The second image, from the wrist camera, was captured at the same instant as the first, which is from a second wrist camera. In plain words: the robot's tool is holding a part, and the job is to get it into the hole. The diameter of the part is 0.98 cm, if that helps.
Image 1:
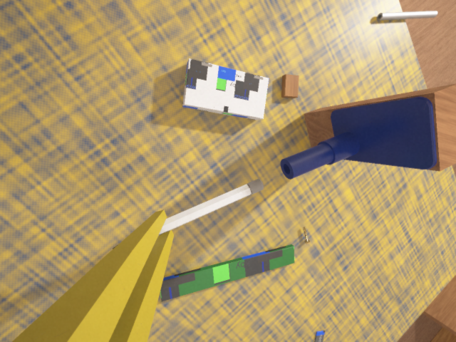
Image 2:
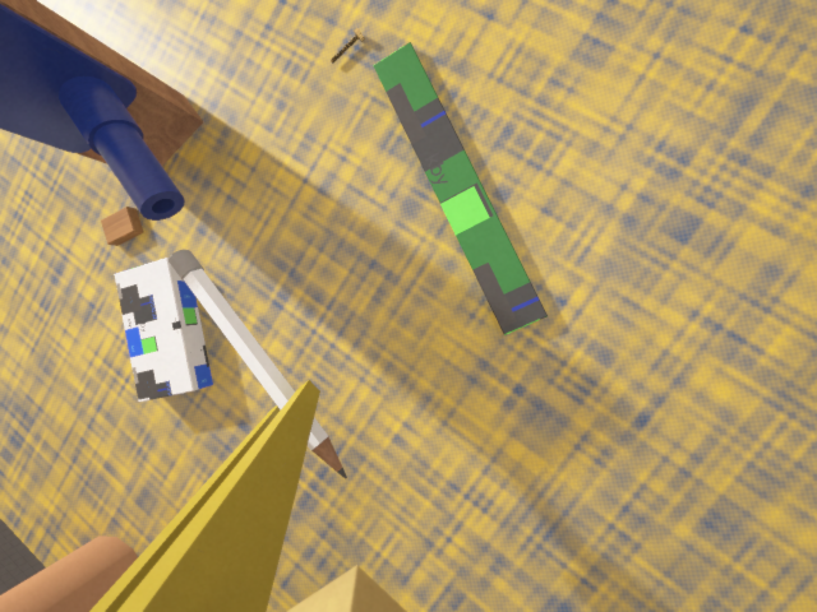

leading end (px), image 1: [261, 183]
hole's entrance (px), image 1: [286, 169]
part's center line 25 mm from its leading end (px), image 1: [234, 195]
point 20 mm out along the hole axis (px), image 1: [267, 176]
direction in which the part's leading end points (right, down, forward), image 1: [0.91, -0.37, 0.21]
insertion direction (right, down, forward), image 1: [0.91, -0.34, 0.24]
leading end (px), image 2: [178, 255]
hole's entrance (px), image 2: [163, 206]
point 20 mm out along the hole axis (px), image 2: [185, 237]
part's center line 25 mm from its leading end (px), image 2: [211, 298]
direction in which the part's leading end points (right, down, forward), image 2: [-0.64, -0.76, 0.12]
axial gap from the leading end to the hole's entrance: 32 mm
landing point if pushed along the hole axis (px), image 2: [142, 201]
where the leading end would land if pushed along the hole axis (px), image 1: [293, 170]

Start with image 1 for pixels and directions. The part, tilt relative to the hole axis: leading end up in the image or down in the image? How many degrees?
1° up

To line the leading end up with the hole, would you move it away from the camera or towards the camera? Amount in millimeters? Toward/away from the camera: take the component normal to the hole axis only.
10 mm away

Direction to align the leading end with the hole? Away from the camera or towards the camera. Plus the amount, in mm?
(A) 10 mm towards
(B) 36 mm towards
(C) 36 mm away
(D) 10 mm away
D

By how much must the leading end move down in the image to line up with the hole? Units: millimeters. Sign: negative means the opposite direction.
-3

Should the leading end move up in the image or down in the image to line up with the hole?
up

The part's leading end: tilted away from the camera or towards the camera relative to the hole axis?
towards
